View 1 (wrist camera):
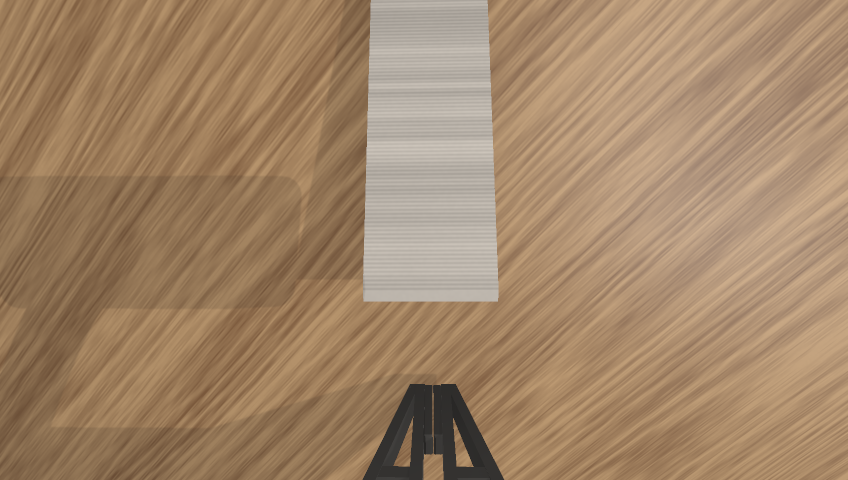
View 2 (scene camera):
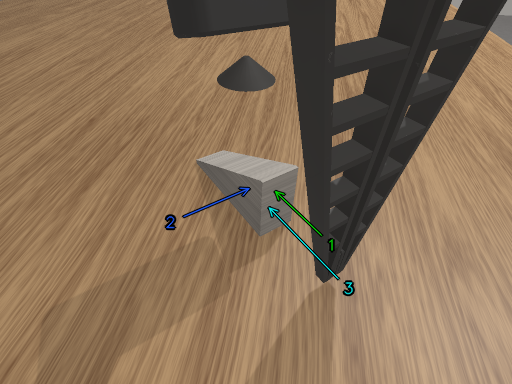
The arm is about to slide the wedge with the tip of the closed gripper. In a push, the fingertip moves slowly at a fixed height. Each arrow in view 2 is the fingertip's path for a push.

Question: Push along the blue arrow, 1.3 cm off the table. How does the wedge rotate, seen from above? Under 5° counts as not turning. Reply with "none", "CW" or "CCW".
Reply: CCW
